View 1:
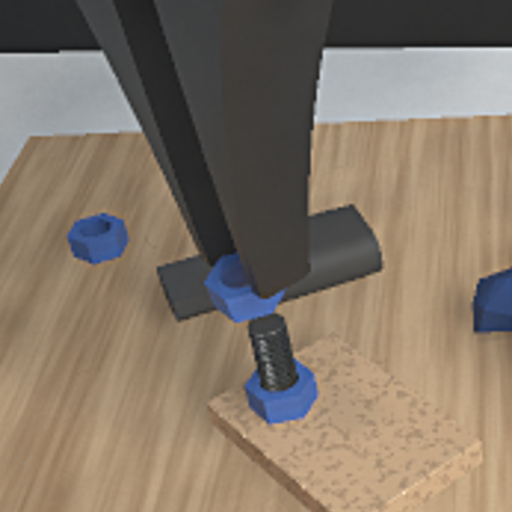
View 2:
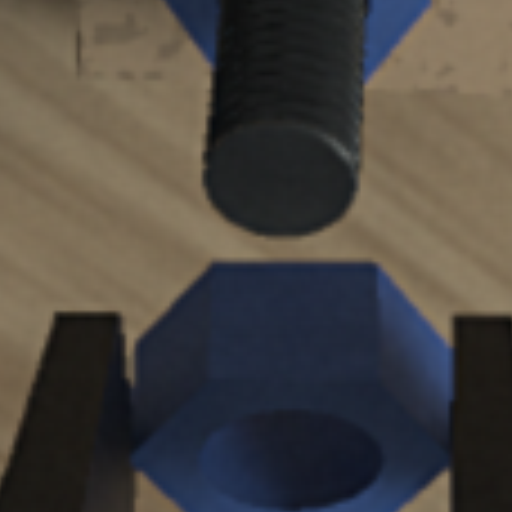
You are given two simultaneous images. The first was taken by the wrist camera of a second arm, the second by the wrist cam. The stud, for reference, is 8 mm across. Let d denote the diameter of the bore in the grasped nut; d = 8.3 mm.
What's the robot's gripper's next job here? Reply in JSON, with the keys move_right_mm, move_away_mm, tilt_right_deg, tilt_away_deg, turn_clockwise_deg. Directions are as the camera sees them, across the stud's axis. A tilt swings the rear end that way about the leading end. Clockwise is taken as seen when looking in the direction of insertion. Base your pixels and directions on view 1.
{"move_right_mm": 1.7, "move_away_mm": 2.0, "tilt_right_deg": 7, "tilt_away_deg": 6, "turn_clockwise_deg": 0}
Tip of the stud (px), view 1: (266,323)
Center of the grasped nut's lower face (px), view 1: (251,297)
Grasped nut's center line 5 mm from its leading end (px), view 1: (244,279)
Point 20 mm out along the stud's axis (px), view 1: (247,242)
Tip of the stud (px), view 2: (280,184)
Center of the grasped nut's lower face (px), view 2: (292,340)
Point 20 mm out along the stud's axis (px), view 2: (257,489)
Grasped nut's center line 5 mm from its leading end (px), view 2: (291,428)
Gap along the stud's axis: 8.4 mm
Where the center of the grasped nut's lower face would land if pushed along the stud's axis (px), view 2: (300,220)
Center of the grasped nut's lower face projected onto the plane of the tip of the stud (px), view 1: (259,330)
